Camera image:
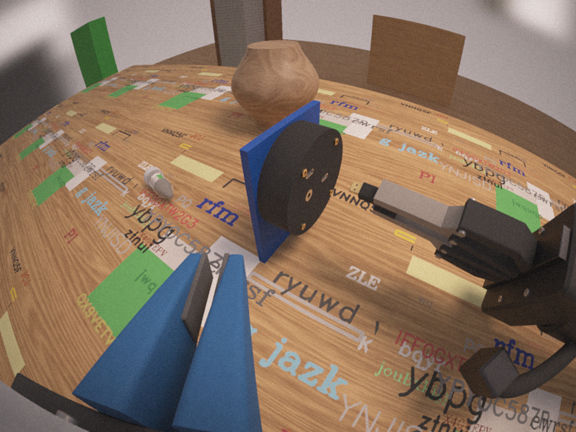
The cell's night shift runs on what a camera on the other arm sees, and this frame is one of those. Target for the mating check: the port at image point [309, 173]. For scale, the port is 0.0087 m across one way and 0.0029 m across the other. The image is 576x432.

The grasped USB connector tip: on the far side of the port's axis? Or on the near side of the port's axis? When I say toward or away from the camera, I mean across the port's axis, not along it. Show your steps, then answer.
Leading end at [351, 186], port at [309, 173]
Gap along the axis ≈ 25.8 mm
Pushed straight in, it lands at [317, 173]
Its miss has a component of 6.9 px to the far side
Scale that way ≈ 0.55 px/mm
Offset = 6.9 / 0.55 = 12.5 mm
Final answer: Far side
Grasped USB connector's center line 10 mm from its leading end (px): [365, 191]
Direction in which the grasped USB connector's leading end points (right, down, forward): [-0.84, -0.37, 0.38]
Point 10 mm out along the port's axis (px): [323, 179]
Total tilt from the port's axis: 1°
